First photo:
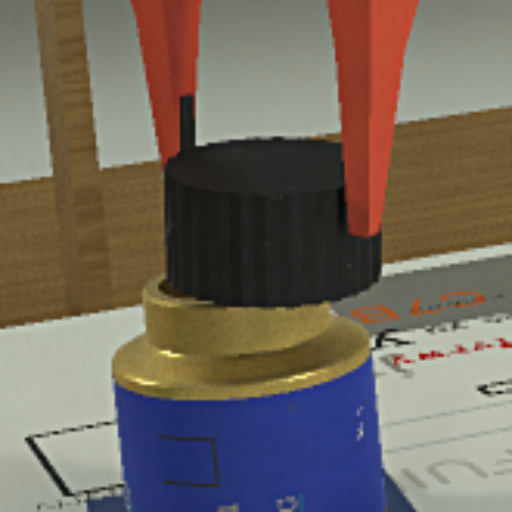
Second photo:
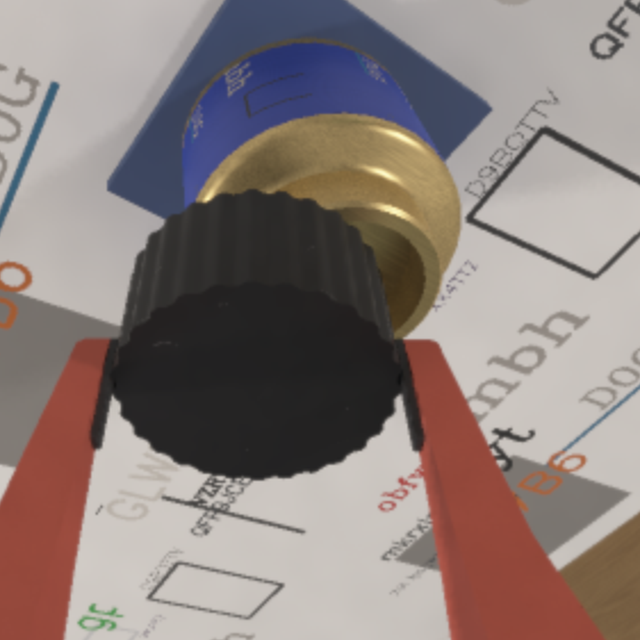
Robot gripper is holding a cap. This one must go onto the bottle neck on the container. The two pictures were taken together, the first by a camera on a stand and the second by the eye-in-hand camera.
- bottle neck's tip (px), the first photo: (233, 279)
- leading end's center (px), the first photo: (273, 273)
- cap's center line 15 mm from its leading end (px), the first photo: (272, 219)
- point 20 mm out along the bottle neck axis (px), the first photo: (226, 208)
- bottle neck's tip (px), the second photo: (339, 292)
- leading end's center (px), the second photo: (255, 295)
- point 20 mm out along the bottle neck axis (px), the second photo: (356, 350)
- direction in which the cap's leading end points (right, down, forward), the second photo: [0.03, -0.64, 0.77]
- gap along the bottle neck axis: 5.2 mm
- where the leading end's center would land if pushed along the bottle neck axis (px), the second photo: (253, 281)
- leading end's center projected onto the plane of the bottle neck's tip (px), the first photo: (275, 292)
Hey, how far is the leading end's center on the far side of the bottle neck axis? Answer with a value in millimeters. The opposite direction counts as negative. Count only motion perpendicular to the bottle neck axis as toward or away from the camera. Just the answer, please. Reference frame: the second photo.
-9.4
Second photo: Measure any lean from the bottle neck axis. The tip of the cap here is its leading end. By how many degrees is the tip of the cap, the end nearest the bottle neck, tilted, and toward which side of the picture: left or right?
6° to the right
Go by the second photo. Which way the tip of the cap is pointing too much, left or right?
It points too much to the right.
